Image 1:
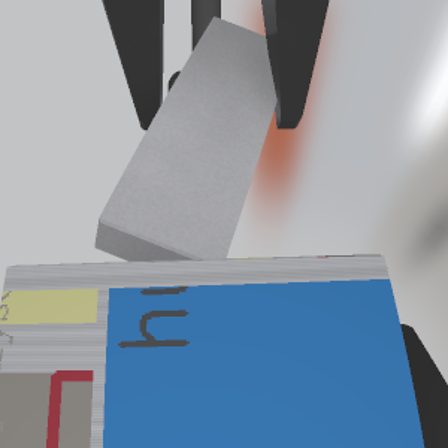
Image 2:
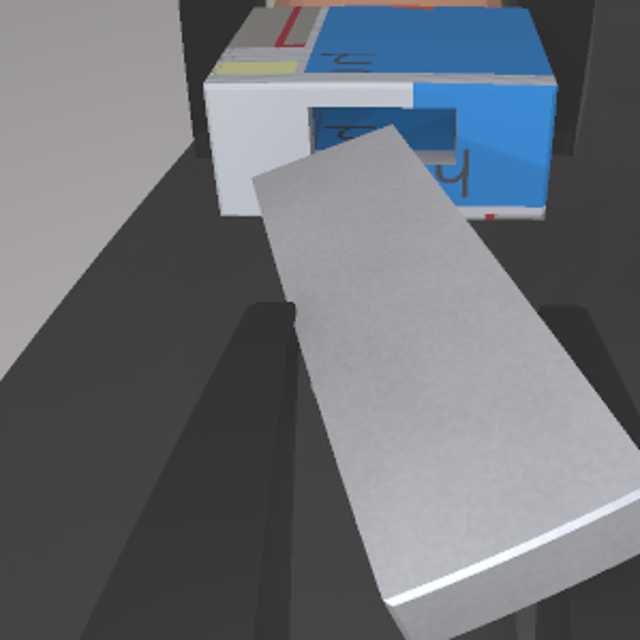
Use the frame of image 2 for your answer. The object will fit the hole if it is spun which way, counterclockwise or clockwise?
clockwise
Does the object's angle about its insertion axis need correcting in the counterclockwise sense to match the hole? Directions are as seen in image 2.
No.
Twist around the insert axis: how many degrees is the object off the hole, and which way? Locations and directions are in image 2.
14.3°, counterclockwise
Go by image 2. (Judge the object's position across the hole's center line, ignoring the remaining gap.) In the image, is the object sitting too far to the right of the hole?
No
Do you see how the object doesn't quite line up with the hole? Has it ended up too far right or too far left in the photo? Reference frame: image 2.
It's ended up too far left.
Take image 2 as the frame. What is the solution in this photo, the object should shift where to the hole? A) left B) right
B
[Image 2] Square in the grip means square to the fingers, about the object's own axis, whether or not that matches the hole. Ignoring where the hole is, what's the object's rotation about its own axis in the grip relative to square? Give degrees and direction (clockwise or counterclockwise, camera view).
14.9° counterclockwise
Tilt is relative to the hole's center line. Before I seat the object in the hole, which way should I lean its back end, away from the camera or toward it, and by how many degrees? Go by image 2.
Away from the camera, by 7.4 degrees.
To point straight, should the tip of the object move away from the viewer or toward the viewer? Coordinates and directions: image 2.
toward
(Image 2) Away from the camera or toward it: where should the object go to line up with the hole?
Toward it
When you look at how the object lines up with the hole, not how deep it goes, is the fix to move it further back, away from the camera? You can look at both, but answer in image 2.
No
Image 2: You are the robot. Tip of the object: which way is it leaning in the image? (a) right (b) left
b
